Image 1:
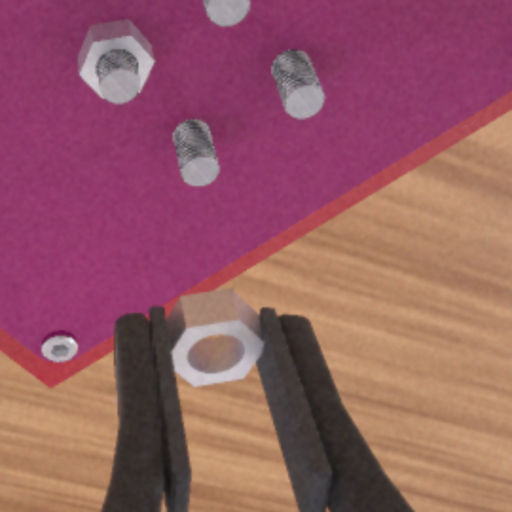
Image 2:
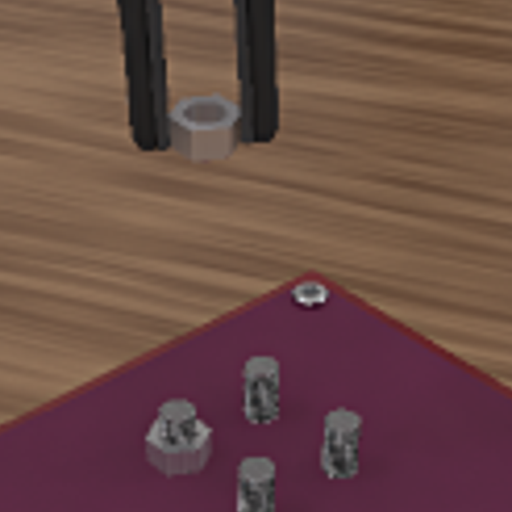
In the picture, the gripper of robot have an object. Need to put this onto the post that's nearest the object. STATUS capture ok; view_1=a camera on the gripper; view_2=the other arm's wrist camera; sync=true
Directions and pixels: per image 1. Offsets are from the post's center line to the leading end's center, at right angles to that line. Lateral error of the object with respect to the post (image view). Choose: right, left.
Right
